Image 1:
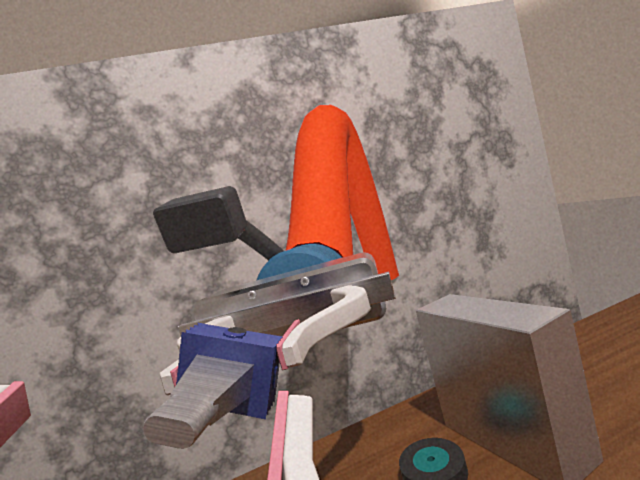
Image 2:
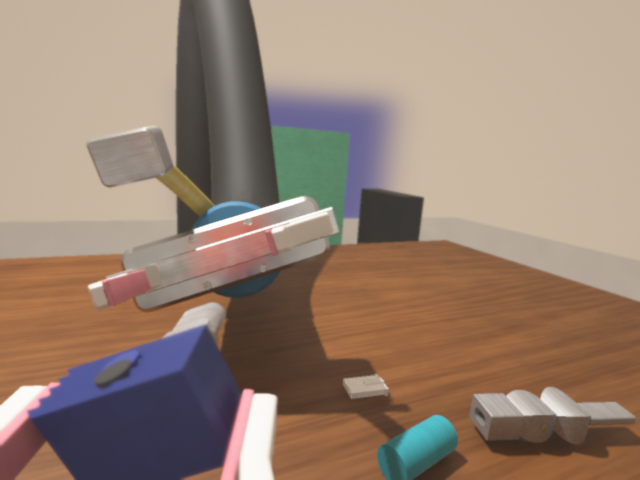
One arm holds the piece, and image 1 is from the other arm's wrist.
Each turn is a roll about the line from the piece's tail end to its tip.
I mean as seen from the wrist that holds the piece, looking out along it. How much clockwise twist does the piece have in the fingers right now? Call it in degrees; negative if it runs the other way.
-23
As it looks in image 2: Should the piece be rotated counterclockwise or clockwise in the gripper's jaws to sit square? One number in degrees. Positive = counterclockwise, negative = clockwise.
-23
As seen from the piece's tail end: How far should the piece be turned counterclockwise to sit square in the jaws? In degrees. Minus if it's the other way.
-23
